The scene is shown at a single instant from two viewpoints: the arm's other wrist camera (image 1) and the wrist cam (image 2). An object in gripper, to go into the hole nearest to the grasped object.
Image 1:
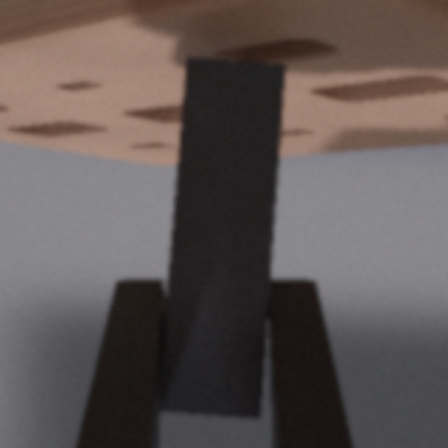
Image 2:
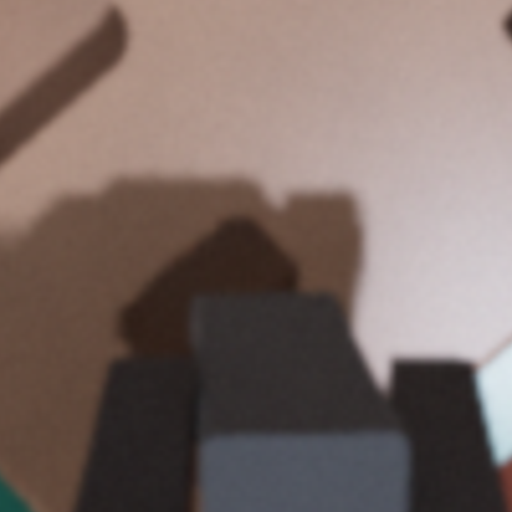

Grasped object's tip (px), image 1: [236, 65]
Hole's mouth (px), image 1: [275, 53]
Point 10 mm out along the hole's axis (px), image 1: [273, 121]
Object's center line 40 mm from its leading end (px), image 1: [214, 344]
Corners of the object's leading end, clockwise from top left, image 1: [185, 56], [287, 63], [284, 74], [187, 67]
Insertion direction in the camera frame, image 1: [0.03, -1.00, 0.09]
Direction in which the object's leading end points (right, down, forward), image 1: [0.08, -0.99, 0.10]
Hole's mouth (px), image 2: [209, 304]
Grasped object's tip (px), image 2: [266, 326]
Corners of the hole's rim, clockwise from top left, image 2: [105, 324], [243, 205], [312, 283], [174, 401]
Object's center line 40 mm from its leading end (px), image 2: [295, 442]
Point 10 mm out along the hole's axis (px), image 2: [206, 324]
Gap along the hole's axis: 2 mm
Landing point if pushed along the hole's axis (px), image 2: [266, 321]
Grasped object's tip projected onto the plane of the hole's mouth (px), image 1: [236, 49]
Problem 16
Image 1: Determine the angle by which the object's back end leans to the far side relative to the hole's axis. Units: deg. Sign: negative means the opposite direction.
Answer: -1
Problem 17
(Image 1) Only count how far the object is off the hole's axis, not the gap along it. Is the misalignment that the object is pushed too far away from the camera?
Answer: No
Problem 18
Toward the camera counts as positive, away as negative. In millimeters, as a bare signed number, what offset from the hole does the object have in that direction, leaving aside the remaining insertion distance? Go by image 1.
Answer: 2
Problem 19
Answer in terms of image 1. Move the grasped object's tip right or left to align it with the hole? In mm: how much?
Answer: Right, 6 mm
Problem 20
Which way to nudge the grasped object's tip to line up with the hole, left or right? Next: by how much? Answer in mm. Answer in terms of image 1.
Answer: Right, 6 mm
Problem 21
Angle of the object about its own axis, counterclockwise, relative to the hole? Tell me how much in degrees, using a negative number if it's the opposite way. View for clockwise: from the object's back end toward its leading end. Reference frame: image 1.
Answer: -41
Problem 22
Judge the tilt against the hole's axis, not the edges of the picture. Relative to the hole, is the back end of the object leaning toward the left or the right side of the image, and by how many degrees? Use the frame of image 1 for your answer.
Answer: Toward the left side, 3 degrees
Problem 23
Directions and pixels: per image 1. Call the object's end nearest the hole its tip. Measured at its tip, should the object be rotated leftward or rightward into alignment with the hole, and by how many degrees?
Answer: Leftward, 3°
